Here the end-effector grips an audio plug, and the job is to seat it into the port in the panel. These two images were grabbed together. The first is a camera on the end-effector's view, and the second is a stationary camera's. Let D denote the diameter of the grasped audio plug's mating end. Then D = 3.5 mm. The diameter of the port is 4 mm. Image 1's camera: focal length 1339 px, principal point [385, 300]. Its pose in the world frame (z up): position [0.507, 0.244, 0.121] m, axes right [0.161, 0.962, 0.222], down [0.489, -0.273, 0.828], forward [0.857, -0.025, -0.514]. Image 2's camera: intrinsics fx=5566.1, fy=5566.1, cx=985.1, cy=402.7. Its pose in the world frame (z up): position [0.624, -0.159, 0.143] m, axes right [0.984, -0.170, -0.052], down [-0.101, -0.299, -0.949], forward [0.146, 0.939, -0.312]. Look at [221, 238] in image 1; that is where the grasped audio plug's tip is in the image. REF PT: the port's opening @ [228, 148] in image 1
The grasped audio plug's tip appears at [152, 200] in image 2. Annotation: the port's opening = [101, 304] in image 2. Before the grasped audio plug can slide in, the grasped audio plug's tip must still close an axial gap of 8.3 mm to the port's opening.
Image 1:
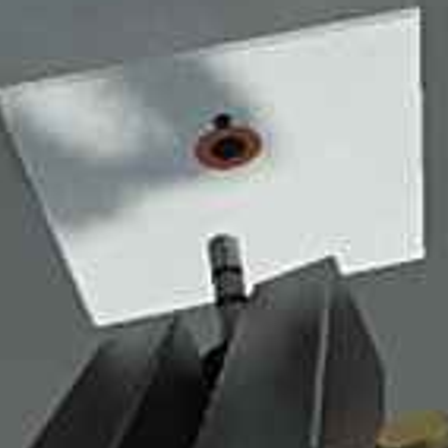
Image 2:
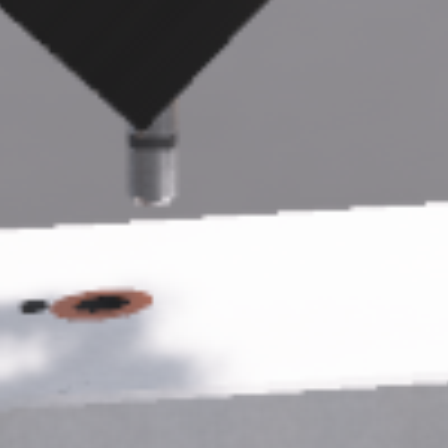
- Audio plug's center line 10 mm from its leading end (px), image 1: [235, 320]
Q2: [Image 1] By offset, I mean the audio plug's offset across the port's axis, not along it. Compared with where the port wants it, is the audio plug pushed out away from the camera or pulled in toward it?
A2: Pushed out
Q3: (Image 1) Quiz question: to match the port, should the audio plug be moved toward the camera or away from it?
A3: Toward it
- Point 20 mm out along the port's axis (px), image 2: [72, 34]
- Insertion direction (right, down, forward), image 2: [0.05, 0.95, 0.31]
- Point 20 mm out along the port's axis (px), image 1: [260, 300]
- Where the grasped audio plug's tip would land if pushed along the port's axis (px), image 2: [163, 311]
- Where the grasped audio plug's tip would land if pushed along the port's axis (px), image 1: [209, 179]
